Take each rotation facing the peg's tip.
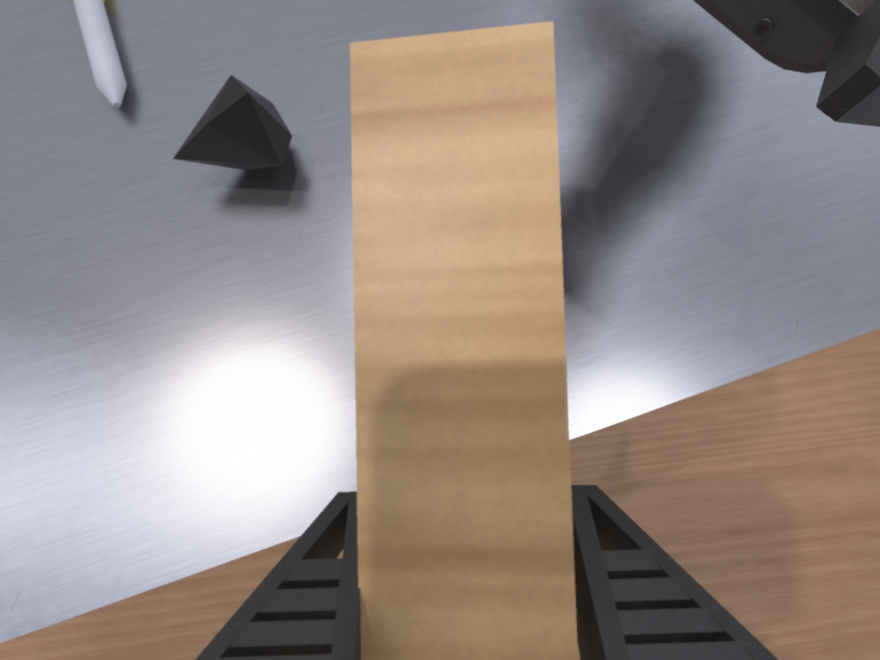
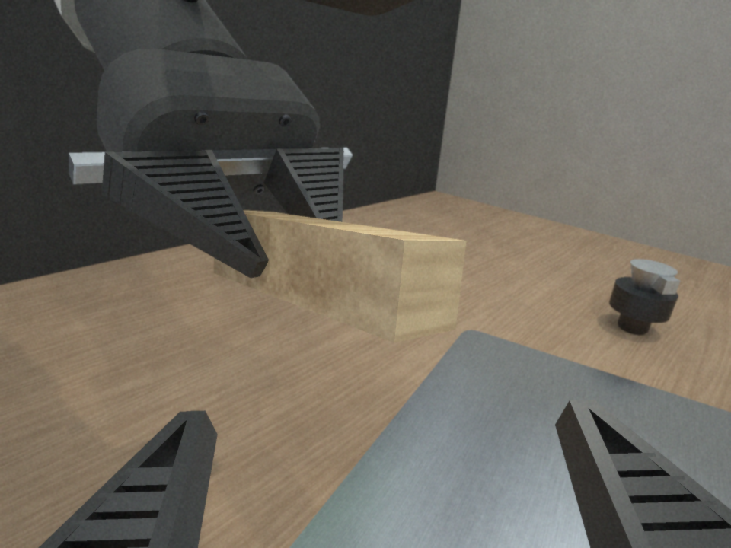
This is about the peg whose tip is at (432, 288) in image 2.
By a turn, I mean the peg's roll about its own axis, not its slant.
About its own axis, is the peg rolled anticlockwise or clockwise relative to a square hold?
clockwise
